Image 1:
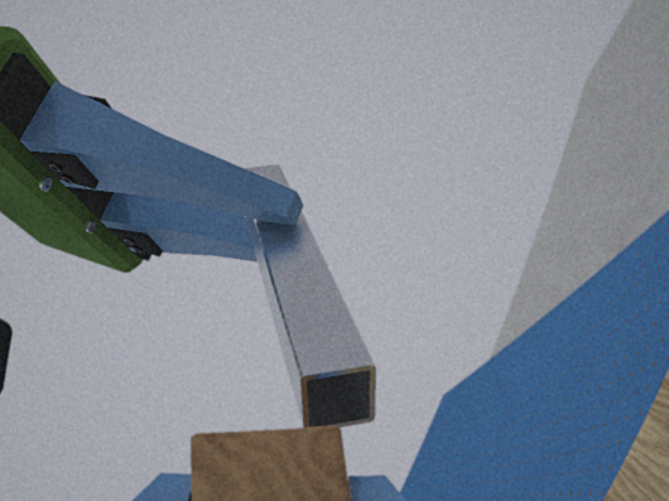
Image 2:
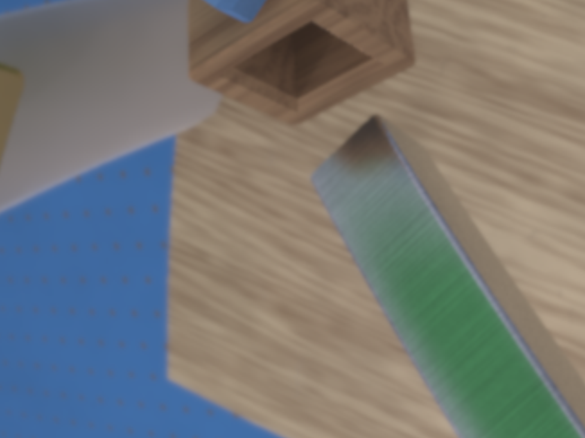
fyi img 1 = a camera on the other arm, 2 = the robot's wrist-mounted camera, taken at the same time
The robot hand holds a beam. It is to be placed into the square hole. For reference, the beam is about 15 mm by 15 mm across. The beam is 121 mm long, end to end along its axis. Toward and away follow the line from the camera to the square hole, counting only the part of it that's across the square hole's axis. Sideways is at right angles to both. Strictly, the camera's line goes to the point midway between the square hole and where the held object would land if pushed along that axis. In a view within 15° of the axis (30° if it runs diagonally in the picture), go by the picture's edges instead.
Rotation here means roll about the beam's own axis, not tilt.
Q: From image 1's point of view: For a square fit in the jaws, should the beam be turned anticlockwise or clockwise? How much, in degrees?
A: 18 deg anticlockwise
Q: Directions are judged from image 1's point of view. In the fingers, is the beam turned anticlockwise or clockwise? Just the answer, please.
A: Clockwise
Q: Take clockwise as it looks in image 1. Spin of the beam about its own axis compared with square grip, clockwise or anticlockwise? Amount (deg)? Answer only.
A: 18 deg clockwise
